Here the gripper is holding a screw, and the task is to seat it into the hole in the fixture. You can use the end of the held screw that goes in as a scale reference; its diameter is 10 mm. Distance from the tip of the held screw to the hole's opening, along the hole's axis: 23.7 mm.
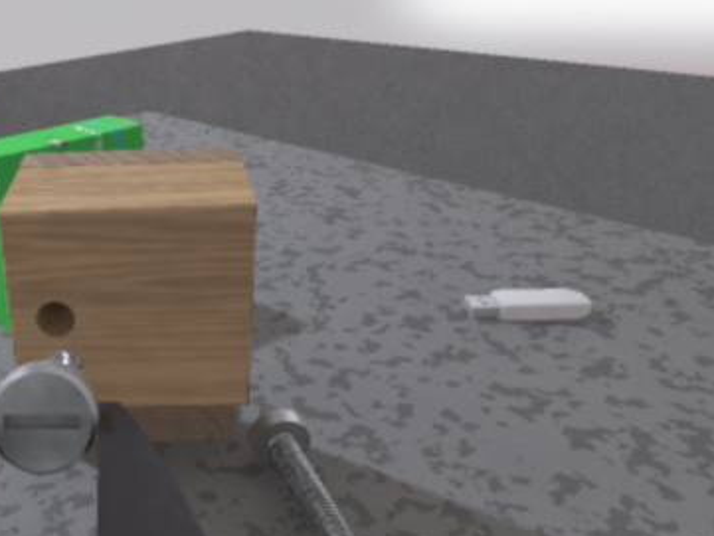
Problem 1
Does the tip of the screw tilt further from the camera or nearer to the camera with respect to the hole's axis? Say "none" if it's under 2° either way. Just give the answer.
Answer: further
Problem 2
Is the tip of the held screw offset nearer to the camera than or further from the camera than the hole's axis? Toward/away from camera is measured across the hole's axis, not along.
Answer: further
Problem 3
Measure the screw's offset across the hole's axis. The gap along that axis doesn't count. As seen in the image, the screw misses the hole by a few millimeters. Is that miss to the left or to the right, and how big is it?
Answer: To the right, 5.0 mm
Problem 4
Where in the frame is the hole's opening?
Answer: [55, 319]
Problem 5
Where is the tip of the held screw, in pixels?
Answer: [64, 371]
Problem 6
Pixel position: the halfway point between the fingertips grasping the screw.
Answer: [48, 414]
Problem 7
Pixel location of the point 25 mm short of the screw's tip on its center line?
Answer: [57, 387]
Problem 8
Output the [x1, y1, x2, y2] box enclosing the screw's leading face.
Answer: [45, 351, 83, 390]
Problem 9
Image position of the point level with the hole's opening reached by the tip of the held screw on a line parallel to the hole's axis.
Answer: [73, 326]
